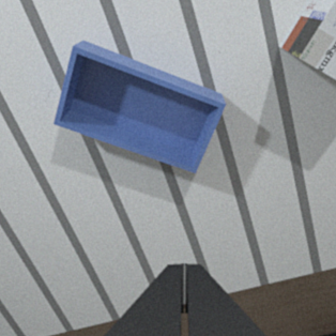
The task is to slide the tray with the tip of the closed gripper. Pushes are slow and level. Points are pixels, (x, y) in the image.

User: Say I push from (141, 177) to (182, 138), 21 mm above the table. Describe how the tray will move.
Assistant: It slides, and turns counterclockwise by about 25° (seen from above).
